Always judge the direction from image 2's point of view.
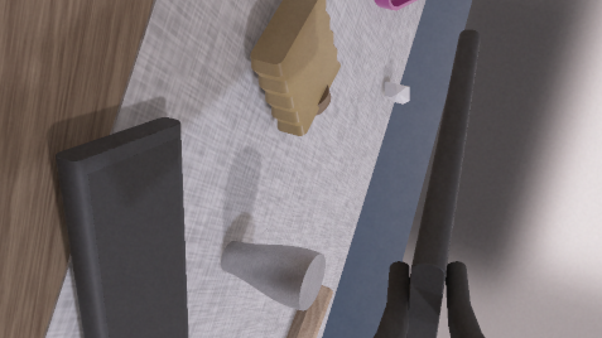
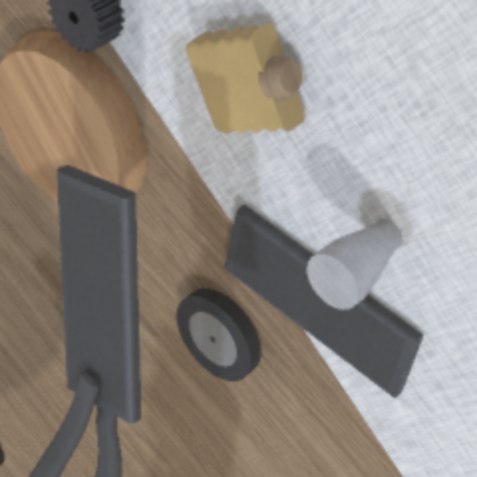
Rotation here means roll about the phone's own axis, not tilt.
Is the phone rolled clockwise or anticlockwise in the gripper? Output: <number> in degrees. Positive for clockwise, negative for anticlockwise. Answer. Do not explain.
-3

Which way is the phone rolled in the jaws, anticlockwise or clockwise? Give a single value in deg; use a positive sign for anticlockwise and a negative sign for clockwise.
3
